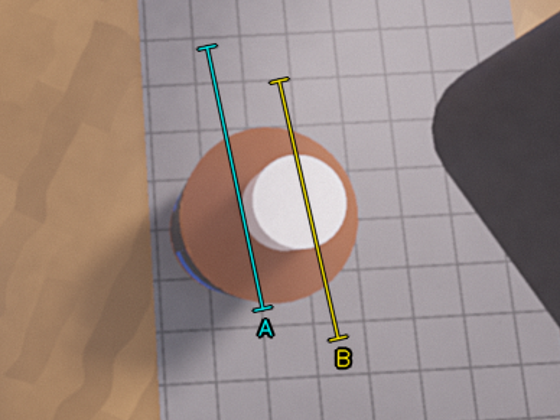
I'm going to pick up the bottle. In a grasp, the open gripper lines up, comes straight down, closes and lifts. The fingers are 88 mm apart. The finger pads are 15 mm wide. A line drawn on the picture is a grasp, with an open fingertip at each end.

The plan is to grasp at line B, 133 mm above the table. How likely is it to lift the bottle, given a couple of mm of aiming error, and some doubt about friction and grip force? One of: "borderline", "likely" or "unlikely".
likely
